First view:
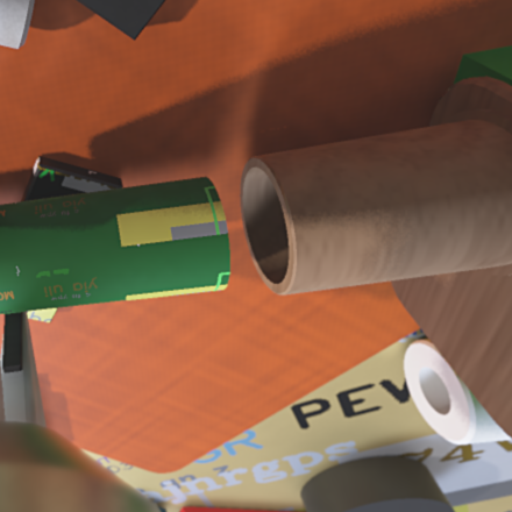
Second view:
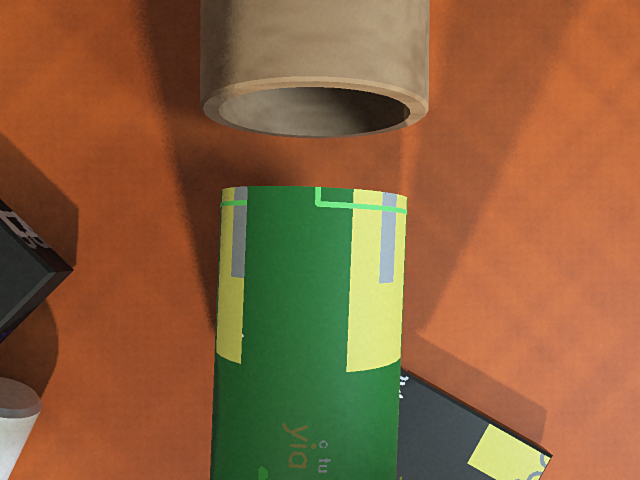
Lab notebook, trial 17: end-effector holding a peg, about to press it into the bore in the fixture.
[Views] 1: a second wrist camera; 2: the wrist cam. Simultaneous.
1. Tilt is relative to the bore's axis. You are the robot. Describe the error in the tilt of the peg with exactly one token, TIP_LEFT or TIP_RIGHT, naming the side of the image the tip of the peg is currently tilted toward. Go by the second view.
TIP_RIGHT
